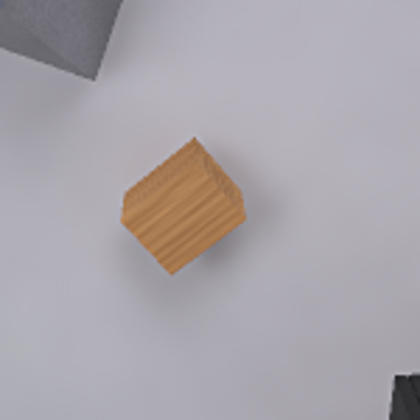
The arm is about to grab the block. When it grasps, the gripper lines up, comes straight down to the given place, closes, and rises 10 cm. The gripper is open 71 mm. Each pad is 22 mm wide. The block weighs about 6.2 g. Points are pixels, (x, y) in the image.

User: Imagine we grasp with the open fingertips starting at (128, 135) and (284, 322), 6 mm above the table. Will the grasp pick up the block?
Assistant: Yes.
